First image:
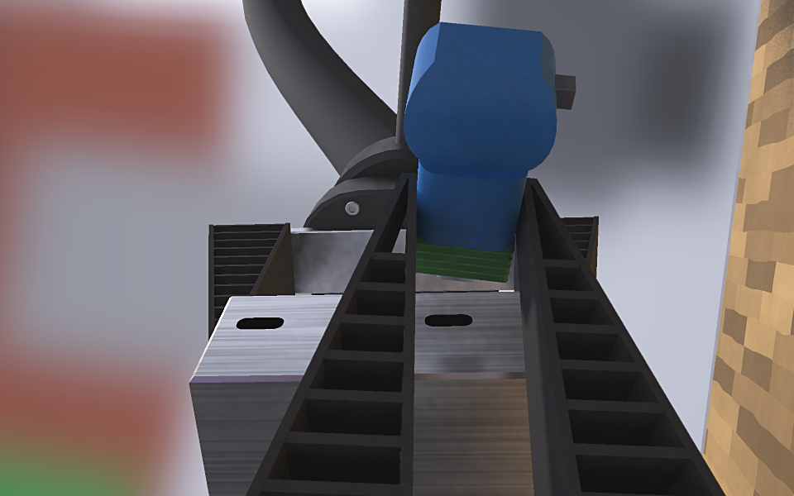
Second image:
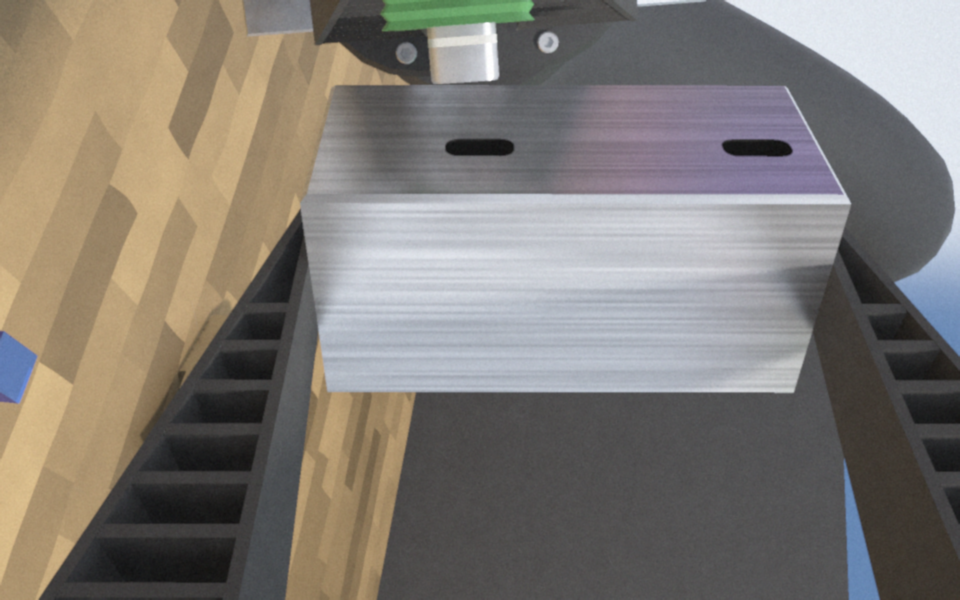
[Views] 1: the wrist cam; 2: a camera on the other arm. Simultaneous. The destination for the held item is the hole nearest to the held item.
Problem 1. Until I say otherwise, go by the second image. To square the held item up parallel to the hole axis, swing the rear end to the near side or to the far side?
Near side
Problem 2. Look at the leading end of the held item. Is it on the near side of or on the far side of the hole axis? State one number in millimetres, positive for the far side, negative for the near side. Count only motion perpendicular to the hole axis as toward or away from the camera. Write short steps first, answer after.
The second image: tip at (465,81), hole at (479,147)
The first image: tip at (457,273), hole at (448,320)
Let g be the gap along the axis, d the offset away from the second image's camera, and s the offset to the right in the second image
s ≈ -2.0 mm
In the second image it looks 9.1 mm out along the axis: 0.86 g + 0.51 d = 9.1
In the first image it looks 9.8 mm out along the axis: 0.86 g - 0.5 d - 0.02 s = 9.8
Solving: g = 11.0 mm, d = -0.7 mm
=> -0.7
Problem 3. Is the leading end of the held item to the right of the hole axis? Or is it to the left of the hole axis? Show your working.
Tip at (465,81), hole at (479,147)
Gap along the axis ≈ 10.9 mm
Pushed straight in, it lands at (466,149)
Its miss has a component of 13.7 px left
Scale that way ≈ 6.76 px/mm
Offset = 13.7 / 6.76 = 2.0 mm
=> Left
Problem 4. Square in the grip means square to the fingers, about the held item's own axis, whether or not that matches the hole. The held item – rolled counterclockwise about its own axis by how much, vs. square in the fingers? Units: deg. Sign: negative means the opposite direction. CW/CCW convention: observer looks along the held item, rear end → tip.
-5
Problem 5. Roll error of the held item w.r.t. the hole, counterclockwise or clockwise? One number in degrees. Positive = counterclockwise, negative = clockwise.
-5
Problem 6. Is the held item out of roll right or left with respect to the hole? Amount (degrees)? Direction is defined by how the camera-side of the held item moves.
Left, 5 deg
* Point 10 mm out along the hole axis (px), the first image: (448,279)
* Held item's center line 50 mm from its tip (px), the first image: (484,78)
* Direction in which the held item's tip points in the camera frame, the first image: [-0.03, 0.66, 0.75]
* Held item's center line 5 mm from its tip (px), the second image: (462,44)
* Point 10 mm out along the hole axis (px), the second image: (479,85)
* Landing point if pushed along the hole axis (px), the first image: (457,318)
